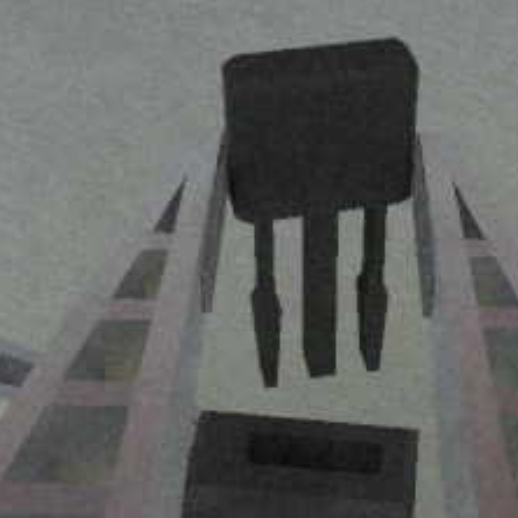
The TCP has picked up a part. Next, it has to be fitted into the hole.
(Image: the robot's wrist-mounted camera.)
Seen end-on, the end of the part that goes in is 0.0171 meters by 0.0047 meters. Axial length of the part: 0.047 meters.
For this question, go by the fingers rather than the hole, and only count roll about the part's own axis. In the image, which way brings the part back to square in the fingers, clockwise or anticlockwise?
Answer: clockwise
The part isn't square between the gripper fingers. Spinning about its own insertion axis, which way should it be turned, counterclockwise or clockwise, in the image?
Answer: clockwise
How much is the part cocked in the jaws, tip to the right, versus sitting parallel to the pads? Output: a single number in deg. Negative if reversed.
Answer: 1
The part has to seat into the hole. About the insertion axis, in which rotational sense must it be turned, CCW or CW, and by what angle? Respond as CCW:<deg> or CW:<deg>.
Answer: CW:19
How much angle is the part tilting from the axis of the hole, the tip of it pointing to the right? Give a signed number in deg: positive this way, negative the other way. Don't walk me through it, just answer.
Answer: 1
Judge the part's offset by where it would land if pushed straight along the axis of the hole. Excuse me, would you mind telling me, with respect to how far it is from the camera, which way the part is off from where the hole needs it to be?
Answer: Too far from the camera
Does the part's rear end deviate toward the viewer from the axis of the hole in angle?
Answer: yes
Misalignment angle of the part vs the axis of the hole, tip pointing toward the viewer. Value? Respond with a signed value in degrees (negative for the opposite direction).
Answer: -5
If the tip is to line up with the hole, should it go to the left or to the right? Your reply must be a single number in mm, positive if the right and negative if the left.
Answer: -0.5
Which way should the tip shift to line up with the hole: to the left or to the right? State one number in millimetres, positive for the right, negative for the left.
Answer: -0.5
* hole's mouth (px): (313, 453)
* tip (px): (319, 366)
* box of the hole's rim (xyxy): [243, 432, 382, 474]
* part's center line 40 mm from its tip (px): (320, 115)
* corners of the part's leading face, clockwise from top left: (258, 363), (371, 345), (380, 370), (264, 388)
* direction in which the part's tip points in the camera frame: [-0.01, 0.80, 0.61]
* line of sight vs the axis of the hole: 45°
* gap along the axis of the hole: 8.7 mm
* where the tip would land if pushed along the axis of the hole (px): (317, 415)
